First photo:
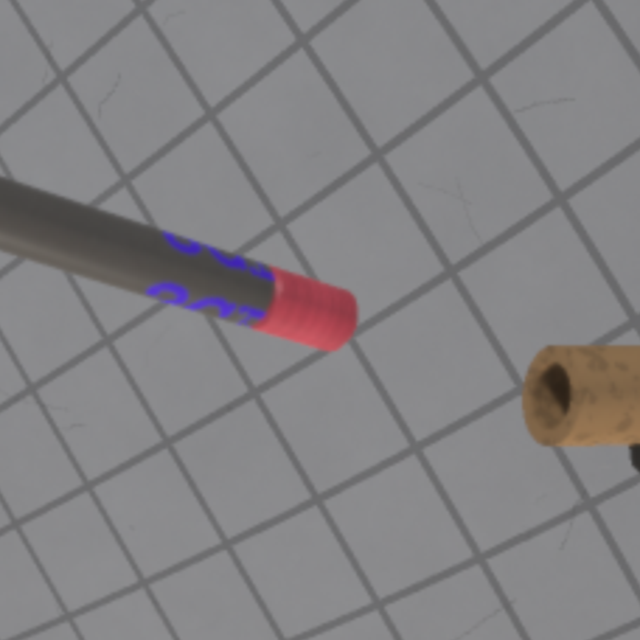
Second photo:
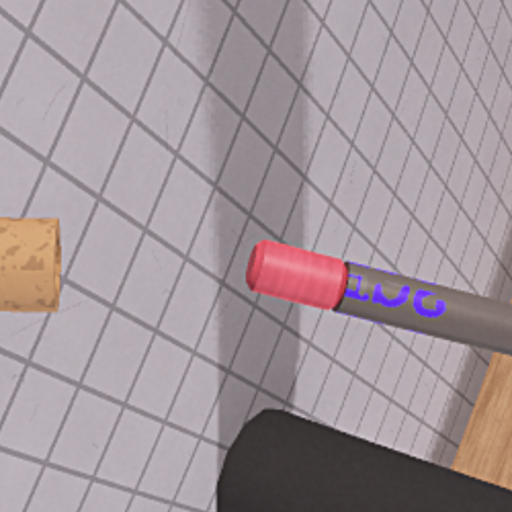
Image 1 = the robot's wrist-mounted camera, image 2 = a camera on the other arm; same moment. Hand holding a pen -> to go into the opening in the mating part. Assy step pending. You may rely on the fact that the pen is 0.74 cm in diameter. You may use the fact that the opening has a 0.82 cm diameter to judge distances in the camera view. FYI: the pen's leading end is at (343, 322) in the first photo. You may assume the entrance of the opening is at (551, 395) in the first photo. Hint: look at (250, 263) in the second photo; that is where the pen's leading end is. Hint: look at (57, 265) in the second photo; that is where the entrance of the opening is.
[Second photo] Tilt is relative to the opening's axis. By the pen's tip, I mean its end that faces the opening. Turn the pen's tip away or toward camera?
away
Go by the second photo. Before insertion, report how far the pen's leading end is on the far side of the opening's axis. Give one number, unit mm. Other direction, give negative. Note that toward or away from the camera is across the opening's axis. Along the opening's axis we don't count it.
10.7
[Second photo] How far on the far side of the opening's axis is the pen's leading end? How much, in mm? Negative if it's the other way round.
10.7
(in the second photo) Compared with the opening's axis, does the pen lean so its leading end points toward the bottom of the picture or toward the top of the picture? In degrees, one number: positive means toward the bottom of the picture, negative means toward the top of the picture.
-14
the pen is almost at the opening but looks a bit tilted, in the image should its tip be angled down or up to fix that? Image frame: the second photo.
its tip should be angled down.
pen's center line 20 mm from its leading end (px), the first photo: (206, 280)
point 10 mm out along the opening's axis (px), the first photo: (484, 396)
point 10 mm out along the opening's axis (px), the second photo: (135, 265)
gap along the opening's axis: 26.1 mm
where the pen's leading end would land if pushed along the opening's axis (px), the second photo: (63, 262)
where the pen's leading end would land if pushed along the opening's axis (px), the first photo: (522, 328)
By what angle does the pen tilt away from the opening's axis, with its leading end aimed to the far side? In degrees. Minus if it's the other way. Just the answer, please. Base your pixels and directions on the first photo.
9
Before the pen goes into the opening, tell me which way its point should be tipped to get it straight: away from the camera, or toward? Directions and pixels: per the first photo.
Toward
